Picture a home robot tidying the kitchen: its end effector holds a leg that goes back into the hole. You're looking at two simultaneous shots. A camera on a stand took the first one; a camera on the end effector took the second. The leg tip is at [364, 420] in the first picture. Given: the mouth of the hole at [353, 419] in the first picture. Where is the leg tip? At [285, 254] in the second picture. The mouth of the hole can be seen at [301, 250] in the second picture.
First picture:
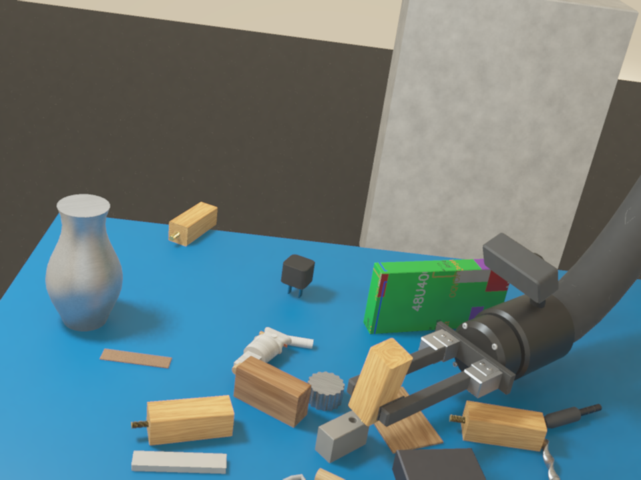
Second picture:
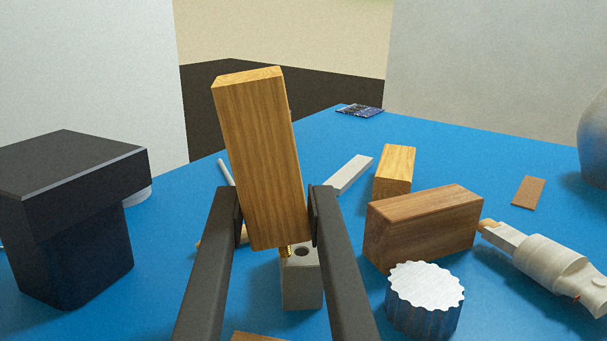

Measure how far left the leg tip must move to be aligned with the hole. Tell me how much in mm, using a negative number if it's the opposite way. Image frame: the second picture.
-7

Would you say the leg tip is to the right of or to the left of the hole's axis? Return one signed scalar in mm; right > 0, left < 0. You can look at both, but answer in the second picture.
-7

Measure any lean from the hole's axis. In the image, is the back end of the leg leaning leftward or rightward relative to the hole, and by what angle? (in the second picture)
Leftward, 10°

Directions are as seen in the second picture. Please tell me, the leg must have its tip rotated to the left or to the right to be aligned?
To the left.
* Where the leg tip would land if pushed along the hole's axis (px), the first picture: [364, 422]
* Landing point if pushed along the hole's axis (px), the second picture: [285, 258]

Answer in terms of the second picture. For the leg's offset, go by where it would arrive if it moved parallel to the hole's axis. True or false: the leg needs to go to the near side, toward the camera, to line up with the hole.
False
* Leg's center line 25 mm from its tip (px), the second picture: [275, 205]
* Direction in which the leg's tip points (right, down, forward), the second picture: [0.15, 0.90, 0.41]
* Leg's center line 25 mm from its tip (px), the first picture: [372, 399]

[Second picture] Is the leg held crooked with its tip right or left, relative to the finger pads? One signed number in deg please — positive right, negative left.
10
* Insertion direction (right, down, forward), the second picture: [-0.03, 0.91, 0.41]
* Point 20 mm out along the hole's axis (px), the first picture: [356, 400]
